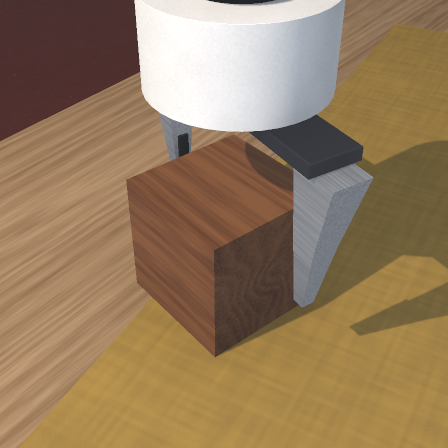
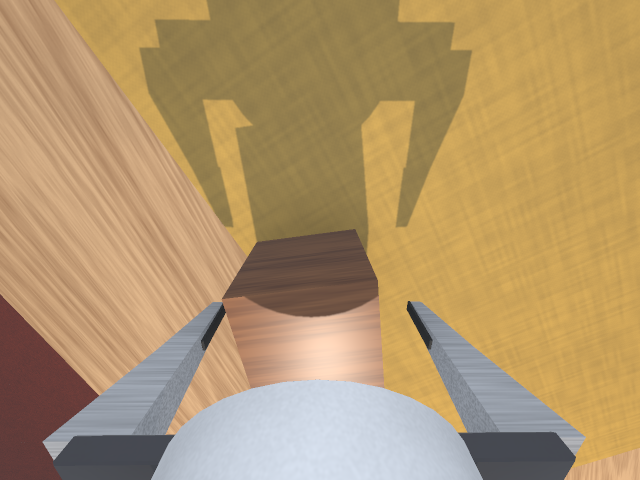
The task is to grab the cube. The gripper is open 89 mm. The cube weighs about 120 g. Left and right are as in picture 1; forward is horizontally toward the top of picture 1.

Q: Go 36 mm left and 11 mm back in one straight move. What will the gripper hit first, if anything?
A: Nothing
